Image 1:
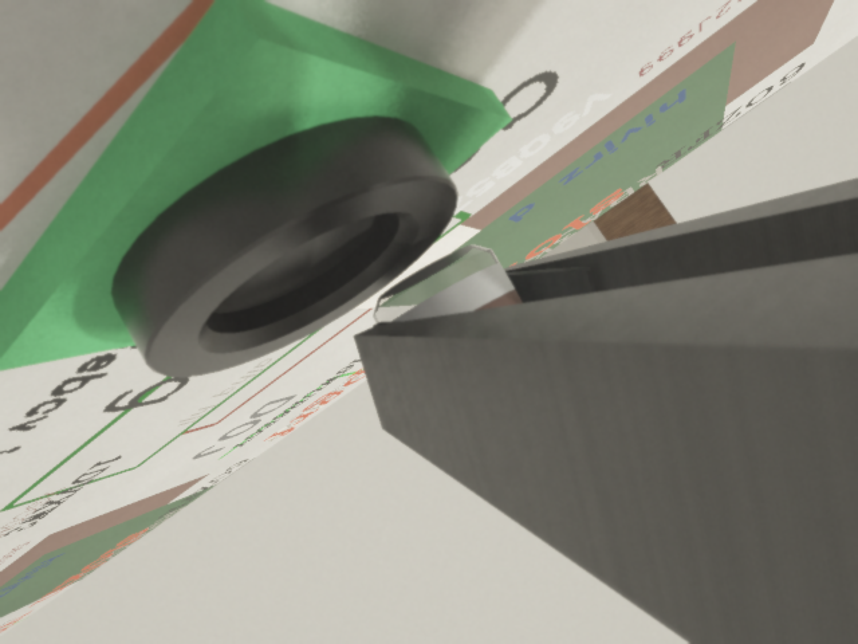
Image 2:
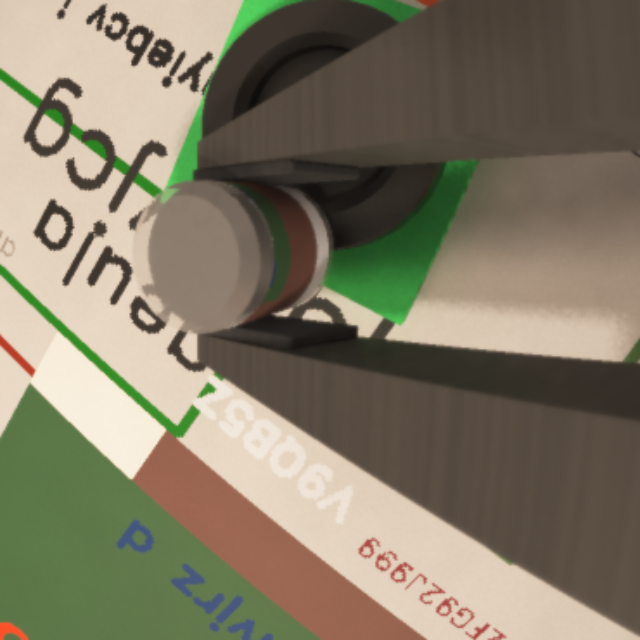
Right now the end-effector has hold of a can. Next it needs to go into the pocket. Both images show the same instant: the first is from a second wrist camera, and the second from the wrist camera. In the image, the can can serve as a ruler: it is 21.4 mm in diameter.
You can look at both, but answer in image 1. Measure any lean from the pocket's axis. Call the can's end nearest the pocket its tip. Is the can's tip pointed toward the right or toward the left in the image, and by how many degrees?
Toward the right, 3°

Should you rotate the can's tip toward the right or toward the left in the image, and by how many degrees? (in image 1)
Toward the left, 3°

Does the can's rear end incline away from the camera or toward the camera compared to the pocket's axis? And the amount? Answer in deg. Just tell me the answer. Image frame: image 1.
away, 7°

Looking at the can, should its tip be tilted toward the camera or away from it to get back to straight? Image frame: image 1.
away

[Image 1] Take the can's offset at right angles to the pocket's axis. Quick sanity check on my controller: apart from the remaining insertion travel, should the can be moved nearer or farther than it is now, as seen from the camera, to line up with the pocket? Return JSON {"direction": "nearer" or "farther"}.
{"direction": "nearer"}

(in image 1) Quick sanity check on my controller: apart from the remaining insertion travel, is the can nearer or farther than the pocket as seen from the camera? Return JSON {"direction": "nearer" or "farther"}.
{"direction": "farther"}

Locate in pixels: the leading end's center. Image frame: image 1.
(426, 272)

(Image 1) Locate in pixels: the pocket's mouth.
(314, 287)

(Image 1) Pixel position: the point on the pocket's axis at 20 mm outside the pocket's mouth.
(392, 416)

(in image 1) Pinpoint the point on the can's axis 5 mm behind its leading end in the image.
(441, 300)

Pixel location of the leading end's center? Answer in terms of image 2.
(281, 246)

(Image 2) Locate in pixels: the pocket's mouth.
(317, 121)

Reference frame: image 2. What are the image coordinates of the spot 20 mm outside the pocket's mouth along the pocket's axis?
(279, 102)

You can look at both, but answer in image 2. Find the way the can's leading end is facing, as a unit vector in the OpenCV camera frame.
[0.53, -0.04, 0.84]

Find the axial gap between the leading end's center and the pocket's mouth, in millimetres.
2 mm

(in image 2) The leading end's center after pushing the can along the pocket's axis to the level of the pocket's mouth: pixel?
(285, 246)

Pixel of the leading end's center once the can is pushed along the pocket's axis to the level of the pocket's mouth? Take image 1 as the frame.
(418, 260)

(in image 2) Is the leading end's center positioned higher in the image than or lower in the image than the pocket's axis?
lower

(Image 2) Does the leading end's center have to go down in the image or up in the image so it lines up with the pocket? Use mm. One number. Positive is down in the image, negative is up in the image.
-23
